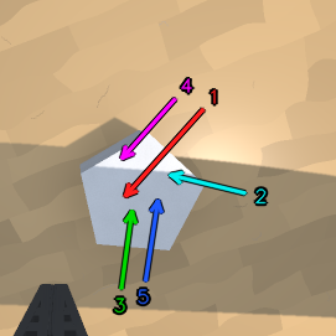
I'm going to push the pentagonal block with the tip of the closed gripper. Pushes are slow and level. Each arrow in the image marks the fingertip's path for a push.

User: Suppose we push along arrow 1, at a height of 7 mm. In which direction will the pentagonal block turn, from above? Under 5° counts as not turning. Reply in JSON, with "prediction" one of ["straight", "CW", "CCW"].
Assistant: {"prediction": "straight"}
